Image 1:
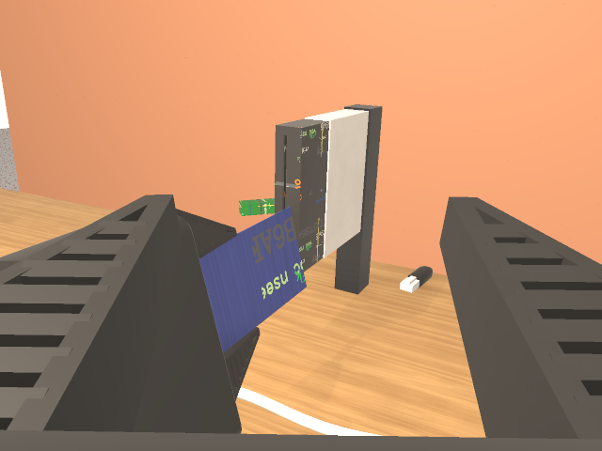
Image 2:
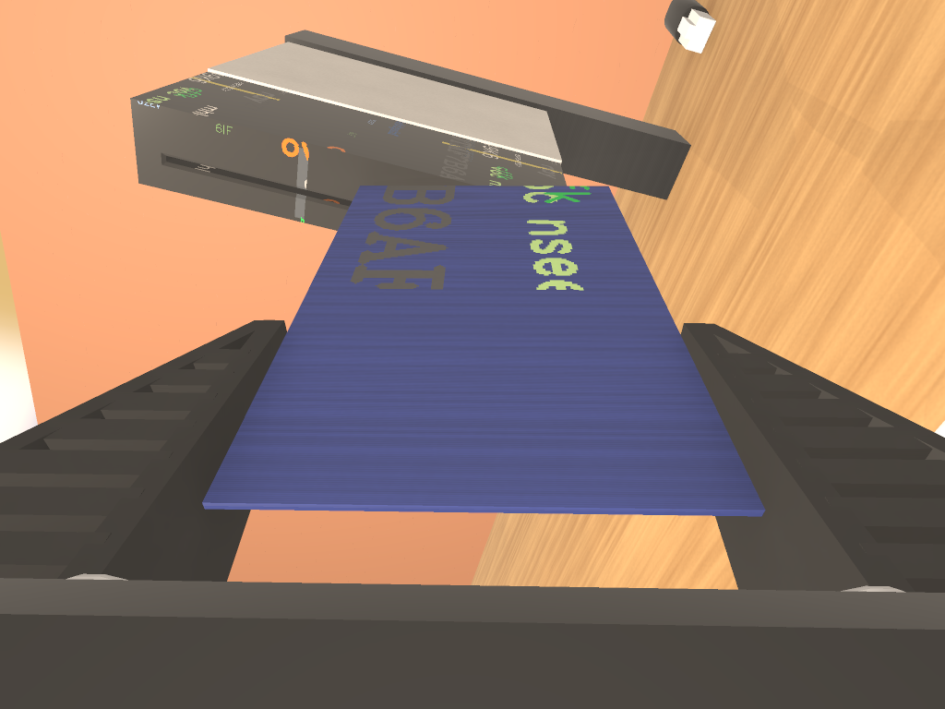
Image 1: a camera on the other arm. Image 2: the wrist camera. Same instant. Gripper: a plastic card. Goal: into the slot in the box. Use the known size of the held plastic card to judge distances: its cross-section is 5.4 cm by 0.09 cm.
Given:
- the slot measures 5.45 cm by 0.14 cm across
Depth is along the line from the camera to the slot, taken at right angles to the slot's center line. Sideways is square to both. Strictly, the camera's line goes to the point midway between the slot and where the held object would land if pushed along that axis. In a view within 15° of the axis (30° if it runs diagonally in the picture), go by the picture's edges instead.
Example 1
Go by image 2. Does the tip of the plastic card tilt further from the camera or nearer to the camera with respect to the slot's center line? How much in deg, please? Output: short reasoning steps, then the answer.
If it were straight, the plastic card would be seen about 18° from end-on
It's seen about 20° from end-on
Its tail end leans 20 - 18 = 2° further from the camera, so its tip points nearer to the camera
Final answer: Nearer, 2°
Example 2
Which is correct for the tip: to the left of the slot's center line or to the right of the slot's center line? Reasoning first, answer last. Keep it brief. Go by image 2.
Tip at (483, 187), slot at (289, 190)
Gap along the axis ≈ 0.8 mm
Pushed straight in, it lands at (484, 186)
Its miss has a component of 169.8 px to the right
Scale that way ≈ 4.69 px/mm
Offset = 169.8 / 4.69 = 36.2 mm
Final answer: Right
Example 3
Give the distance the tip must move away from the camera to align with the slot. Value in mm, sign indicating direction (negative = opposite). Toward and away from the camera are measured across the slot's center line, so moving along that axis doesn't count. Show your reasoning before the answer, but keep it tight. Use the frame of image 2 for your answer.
Image 2: tip at (483, 187), slot at (289, 190)
Image 1: tip at (298, 247), slot at (284, 180)
Let g be the gap along the axis, d the offset away from image 2's camera, and s the offset to the right in image 2
s ≈ 36.2 mm
In image 2 it looks -29.8 mm out along the axis: 0.45 g + 0.85 d - 0.26 s = -29.8
In image 1 it looks 42.7 mm across the axis (down is positive): -0.71 d + 0.71 s = 42.7
Solving: g = -0.1 mm, d = -23.9 mm
Final answer: +23.9
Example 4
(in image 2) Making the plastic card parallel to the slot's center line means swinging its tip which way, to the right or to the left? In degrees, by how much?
Right, 3°
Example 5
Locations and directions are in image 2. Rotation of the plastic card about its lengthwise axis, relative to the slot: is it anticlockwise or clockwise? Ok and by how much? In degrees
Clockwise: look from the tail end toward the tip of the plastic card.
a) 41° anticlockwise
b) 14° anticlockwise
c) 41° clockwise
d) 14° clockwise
b
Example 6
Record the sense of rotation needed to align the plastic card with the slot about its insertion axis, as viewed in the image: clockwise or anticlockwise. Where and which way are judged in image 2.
clockwise
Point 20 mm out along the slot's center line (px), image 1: (267, 187)
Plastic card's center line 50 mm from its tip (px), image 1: (252, 277)
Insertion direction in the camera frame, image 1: [0.48, -0.28, 0.83]
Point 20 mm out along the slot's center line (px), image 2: (257, 223)
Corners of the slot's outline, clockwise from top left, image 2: (168, 157), (405, 215), (404, 220), (169, 163)
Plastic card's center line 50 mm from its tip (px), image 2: (482, 310)
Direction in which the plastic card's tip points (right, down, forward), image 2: [0.02, -0.60, 0.80]
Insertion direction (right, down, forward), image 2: [0.04, -0.56, 0.83]
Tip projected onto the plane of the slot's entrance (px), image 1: (298, 247)
